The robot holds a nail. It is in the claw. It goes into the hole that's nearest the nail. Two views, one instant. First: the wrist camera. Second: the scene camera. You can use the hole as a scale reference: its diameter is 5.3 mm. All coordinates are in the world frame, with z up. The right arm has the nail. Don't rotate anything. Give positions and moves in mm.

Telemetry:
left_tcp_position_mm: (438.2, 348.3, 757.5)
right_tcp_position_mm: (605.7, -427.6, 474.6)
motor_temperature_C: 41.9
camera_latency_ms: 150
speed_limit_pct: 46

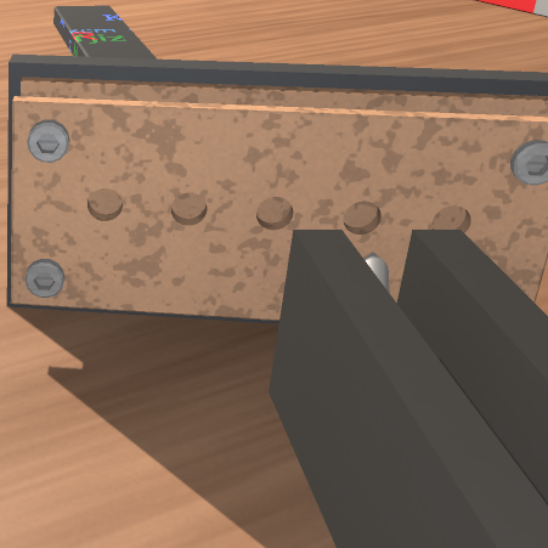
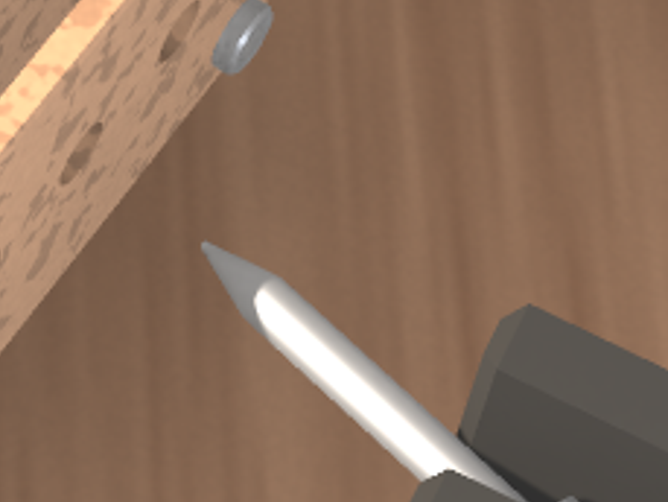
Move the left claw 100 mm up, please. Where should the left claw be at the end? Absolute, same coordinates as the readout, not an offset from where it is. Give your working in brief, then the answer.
Now at (438.2, 348.3, 757.5)
Move by (0.0, 0.0, 100.0)
x: 438.2 + 0.0 = 438.2
y: 348.3 + 0.0 = 348.3
z: 757.5 + 100.0 = 857.5
Final answer: (438.2, 348.3, 857.5)
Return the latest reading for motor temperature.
41.9 C
